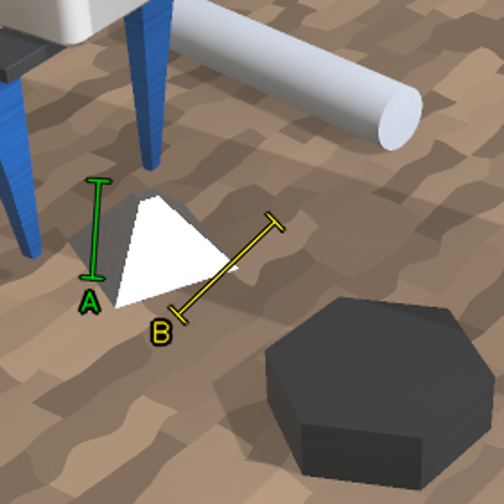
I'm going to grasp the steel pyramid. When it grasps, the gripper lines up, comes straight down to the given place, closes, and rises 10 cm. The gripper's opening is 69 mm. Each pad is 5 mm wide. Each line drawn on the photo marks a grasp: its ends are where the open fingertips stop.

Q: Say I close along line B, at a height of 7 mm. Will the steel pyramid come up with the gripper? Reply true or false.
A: false
